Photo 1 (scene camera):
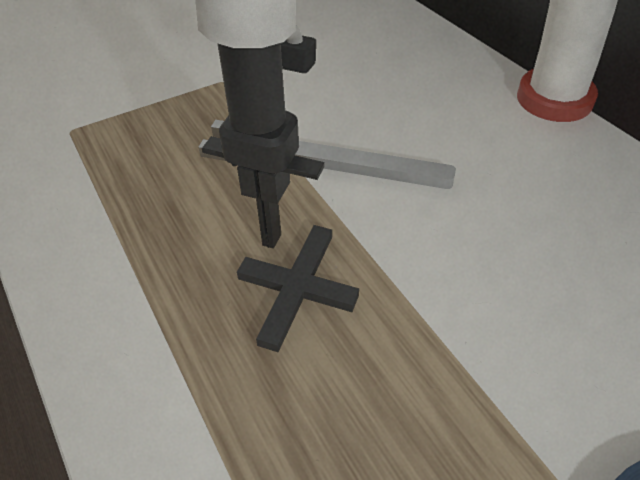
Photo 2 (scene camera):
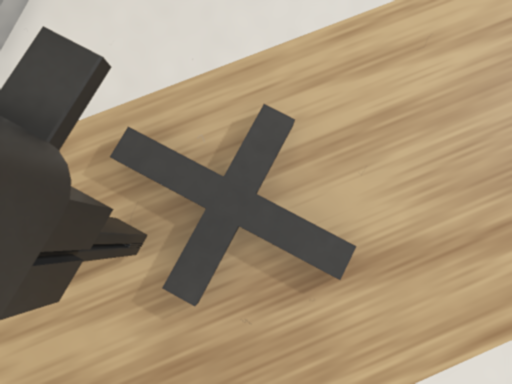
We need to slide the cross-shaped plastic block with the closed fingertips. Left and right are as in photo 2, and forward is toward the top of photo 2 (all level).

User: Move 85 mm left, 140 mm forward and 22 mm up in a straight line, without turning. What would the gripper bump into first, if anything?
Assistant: Nothing
